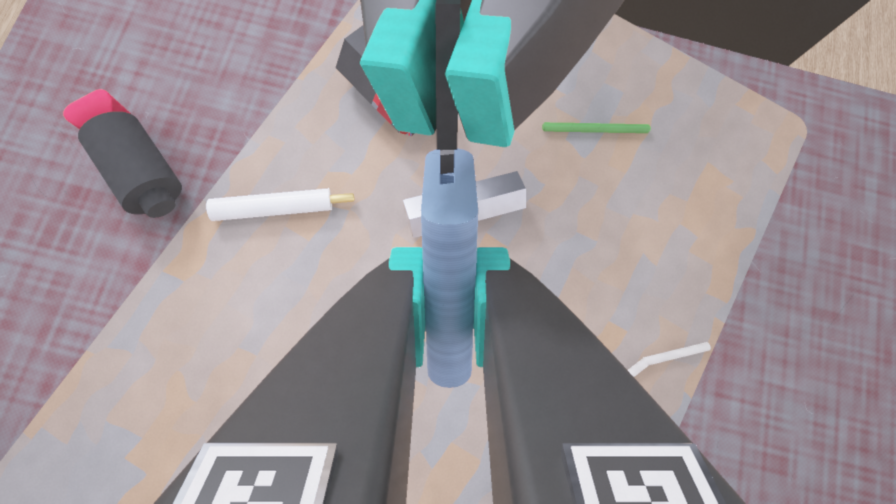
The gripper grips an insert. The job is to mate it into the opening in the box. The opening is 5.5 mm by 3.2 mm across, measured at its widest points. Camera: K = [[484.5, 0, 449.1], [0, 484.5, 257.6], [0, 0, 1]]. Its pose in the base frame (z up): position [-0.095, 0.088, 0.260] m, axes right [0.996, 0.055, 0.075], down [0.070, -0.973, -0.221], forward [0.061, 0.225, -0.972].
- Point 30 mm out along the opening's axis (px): (446, 42)
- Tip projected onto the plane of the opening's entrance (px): (447, 215)
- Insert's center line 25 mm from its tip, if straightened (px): (447, 30)
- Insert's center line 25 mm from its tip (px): (448, 30)
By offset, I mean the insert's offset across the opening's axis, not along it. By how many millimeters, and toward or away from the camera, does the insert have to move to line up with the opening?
16.3 mm away from the camera.
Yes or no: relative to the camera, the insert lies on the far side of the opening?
No
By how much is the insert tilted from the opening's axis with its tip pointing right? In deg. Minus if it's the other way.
-1
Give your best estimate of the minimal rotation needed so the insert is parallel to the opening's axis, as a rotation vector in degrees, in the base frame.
[0, 0, 0]
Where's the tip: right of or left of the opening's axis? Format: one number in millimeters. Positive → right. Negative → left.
0.0
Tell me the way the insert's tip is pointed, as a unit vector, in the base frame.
[0.08, -0.64, -0.76]
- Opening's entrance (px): (447, 178)
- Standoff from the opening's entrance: 10.4 mm
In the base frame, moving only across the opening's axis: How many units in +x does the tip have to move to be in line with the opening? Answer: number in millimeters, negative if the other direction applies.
0.0
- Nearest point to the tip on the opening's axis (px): (447, 136)
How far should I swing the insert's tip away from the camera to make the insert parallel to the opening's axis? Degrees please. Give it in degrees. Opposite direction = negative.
0
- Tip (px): (447, 169)
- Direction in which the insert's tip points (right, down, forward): [-0.01, 0.80, 0.60]
